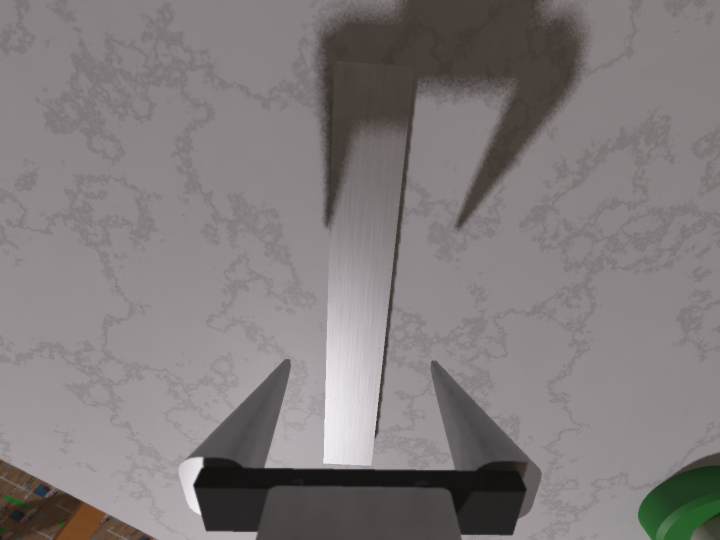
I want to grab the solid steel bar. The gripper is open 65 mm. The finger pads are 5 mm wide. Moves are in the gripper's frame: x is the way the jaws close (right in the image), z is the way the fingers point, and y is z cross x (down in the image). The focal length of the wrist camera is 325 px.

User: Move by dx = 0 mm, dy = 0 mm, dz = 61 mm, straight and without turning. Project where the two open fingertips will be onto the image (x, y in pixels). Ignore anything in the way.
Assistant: (310, 301) and (412, 302)

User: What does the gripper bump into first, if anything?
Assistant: The table

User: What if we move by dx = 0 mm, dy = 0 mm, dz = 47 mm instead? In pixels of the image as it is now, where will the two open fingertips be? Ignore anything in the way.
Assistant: (306, 312) and (415, 313)
